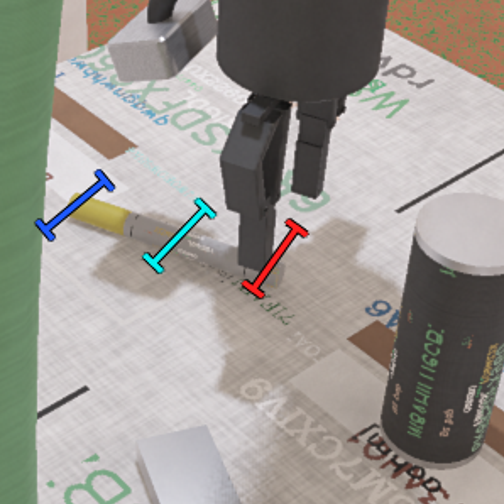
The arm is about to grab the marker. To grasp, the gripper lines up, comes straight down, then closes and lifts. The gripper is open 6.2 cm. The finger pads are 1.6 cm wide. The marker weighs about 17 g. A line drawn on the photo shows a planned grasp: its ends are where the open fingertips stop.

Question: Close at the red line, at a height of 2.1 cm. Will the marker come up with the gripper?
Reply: No.
